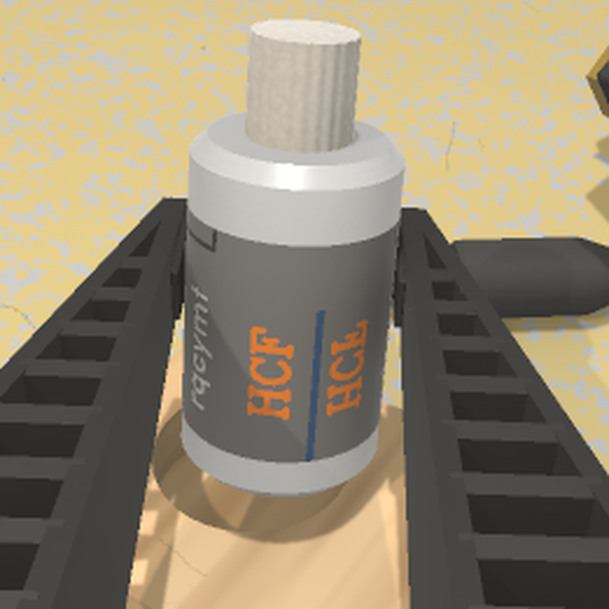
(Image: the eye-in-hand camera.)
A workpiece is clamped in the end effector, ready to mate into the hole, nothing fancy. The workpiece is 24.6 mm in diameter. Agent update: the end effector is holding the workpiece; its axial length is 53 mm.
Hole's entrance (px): (253, 453)
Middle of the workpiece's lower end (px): (279, 447)
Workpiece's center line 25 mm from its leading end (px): (290, 267)
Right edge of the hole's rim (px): (352, 452)
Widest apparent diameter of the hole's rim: 200 px
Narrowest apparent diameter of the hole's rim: 146 px
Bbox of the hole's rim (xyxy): [152, 385, 351, 531]
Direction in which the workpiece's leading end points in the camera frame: [-0.08, 0.93, 0.35]
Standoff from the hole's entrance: 3.3 mm
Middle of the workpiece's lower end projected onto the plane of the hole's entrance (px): (278, 465)
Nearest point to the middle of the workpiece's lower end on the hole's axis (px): (253, 434)

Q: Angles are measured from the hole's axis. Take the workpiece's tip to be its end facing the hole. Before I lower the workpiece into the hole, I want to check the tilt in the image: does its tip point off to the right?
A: No

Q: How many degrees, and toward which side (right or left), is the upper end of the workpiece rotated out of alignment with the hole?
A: 2° to the right

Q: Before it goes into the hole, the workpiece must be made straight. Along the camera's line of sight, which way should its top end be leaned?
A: Toward the camera

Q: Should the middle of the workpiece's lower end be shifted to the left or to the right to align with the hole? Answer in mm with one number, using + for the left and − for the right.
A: +3.3

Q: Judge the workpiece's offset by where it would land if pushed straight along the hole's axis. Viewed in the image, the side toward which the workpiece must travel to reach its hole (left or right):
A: Left

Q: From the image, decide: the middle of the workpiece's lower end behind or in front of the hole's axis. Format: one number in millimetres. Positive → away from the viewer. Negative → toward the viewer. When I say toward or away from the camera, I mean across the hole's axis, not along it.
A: -2.2

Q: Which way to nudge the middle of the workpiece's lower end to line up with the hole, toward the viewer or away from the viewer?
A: Away
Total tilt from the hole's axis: 12°
